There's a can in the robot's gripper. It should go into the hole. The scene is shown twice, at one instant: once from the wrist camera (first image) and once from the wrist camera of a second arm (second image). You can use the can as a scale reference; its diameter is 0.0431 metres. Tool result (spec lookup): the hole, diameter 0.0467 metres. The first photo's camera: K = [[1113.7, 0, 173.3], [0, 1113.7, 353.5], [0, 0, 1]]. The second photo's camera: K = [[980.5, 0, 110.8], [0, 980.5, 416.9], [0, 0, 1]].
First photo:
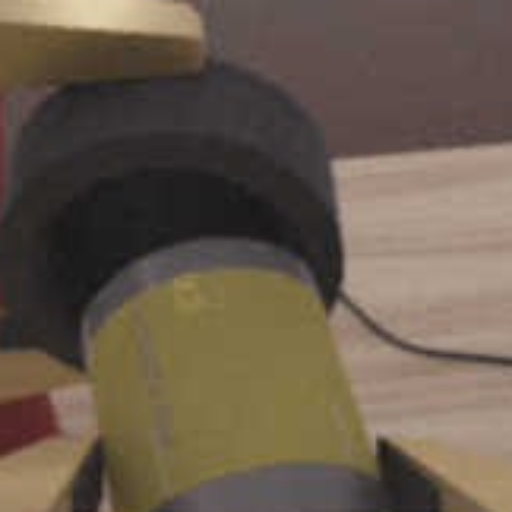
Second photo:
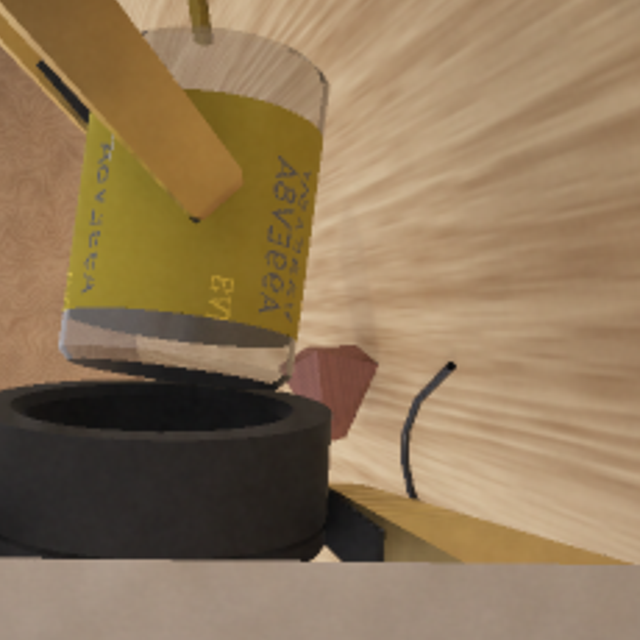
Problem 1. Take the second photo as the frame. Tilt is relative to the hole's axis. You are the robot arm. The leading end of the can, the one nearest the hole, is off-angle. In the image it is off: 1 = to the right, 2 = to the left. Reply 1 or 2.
2
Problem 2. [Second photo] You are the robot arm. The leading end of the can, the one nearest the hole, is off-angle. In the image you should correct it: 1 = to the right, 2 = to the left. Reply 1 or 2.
1
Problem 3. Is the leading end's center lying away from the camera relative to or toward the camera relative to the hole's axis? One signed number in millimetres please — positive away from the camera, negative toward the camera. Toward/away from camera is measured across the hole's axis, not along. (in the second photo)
+6
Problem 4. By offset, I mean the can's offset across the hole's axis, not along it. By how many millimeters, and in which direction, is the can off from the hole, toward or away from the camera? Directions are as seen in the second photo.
6 mm away from the camera
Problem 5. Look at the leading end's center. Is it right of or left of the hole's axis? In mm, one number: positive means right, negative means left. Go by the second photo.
+4
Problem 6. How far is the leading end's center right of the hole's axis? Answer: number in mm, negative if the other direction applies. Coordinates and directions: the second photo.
+4
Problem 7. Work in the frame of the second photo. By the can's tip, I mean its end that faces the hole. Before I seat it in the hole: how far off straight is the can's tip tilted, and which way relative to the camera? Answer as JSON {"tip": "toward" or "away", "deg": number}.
{"tip": "toward", "deg": 12}
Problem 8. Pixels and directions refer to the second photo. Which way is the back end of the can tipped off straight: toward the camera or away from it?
The back end is tipped away from the camera.
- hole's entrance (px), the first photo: (168, 276)
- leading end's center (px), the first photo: (197, 311)
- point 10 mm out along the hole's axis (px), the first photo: (167, 316)
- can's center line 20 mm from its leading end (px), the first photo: (221, 402)
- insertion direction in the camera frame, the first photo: [0.01, -0.74, 0.68]
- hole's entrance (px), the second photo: (150, 404)
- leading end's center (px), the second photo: (172, 374)
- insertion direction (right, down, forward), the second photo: [-0.01, 0.98, 0.18]
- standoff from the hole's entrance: 5 mm
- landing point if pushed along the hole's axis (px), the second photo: (172, 399)
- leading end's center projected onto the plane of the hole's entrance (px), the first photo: (197, 293)
